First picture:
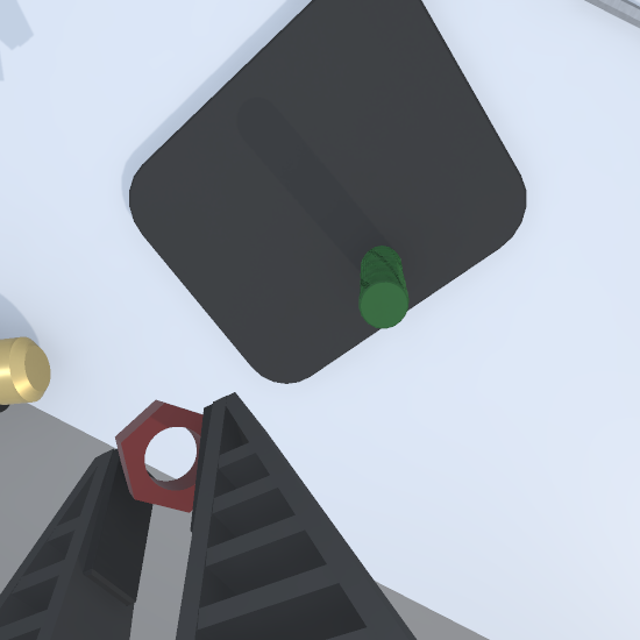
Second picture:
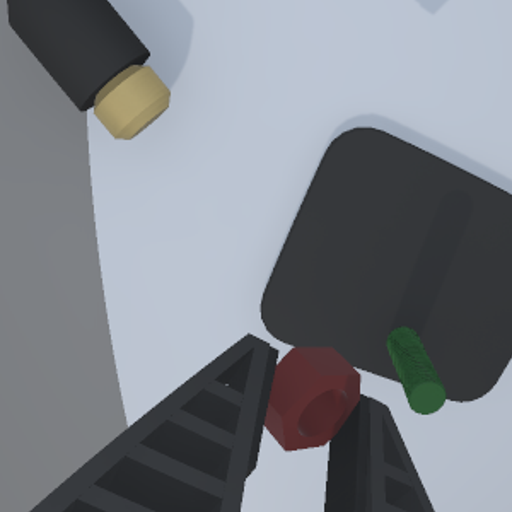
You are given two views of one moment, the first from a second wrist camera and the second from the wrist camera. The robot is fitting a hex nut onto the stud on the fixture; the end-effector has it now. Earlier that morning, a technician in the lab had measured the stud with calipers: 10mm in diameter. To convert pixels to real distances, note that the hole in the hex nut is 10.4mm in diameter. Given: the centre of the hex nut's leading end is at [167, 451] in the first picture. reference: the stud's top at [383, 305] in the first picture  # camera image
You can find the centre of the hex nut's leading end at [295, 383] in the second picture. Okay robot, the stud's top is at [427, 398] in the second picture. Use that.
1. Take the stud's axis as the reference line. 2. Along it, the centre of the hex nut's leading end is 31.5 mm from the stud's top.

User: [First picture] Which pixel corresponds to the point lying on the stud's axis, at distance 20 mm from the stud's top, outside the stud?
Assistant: [386, 338]

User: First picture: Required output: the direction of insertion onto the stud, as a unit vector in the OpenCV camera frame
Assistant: [0.11, -0.49, 0.87]

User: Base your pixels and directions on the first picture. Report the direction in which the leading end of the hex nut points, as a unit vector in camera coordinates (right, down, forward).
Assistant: [-0.37, -0.14, 0.92]

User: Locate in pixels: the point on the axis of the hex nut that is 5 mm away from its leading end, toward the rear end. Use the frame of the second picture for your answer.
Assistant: [311, 400]

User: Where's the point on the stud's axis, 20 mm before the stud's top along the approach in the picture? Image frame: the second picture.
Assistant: [447, 444]

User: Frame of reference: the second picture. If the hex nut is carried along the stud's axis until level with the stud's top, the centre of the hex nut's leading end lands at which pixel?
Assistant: [291, 315]

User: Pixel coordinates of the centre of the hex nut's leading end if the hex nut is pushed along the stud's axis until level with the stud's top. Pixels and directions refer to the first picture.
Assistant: [207, 380]

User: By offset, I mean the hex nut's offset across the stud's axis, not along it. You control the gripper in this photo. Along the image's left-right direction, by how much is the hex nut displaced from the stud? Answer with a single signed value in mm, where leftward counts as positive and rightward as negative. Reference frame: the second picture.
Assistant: +25.6 mm

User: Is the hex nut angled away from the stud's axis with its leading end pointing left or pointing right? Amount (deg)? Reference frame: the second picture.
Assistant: Left, 25 degrees

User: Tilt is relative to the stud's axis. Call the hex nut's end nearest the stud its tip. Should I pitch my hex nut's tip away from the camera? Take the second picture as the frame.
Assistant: Yes.

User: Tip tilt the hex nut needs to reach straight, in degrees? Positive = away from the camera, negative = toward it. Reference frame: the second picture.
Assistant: +25°

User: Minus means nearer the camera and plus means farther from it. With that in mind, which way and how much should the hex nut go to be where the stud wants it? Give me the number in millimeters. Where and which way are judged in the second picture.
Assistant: +31.7 mm

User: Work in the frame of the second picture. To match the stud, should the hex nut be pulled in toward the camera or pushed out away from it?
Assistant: Pushed out

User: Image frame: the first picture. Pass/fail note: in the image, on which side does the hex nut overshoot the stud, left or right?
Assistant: Left

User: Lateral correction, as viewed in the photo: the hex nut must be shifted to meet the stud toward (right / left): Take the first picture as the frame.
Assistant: Right

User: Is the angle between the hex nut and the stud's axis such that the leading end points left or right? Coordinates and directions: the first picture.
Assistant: Left
